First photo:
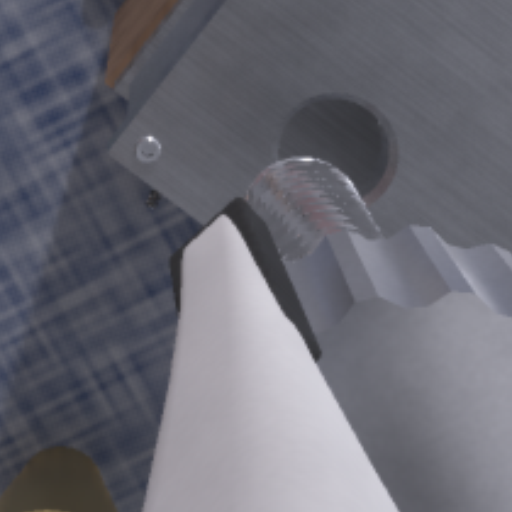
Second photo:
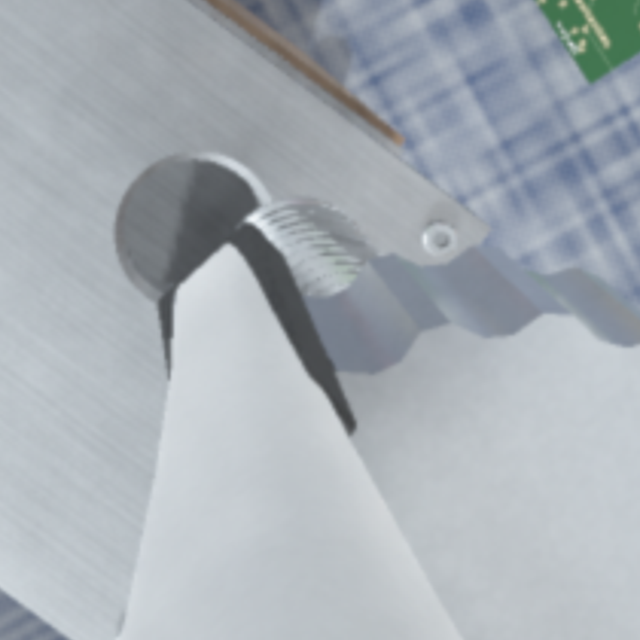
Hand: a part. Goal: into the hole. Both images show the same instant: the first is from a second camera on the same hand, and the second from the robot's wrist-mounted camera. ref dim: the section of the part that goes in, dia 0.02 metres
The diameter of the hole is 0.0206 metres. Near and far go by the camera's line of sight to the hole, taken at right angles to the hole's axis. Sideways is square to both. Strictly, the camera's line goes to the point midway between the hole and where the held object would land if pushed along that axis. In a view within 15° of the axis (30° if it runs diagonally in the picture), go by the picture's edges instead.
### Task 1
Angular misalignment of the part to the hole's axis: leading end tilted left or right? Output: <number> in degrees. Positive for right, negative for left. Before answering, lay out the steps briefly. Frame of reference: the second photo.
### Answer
Leading end at [296, 272]
50 mm back along its center line: [399, 446]
If it were straight, that would be at [399, 446]
The difference has a component of 0.0 px right
At about 10.96 px/mm, that's 0.0 / 10.96 = 0.0 mm
Its tail end leans asin(0.0 / 50) = 0° that way
Answer: 0

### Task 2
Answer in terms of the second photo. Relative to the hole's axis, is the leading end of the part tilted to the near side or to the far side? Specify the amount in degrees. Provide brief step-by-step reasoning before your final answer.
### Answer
Leading end at [296, 272]
50 mm back along its center line: [399, 446]
If it were straight, that would be at [399, 446]
The difference has a component of 0.0 px to the far side
At about 10.76 px/mm, that's 0.0 / 10.76 = 0.0 mm
Its tail end leans asin(0.0 / 50) = 0° that way
Answer: 0°
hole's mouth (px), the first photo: [334, 154]
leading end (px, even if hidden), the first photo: [301, 212]
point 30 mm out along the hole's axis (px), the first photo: [367, 212]
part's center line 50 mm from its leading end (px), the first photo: [360, 363]
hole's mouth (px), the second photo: [196, 232]
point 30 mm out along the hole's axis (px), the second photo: [225, 304]
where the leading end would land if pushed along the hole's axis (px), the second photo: [263, 217]
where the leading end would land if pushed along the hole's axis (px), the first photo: [282, 165]
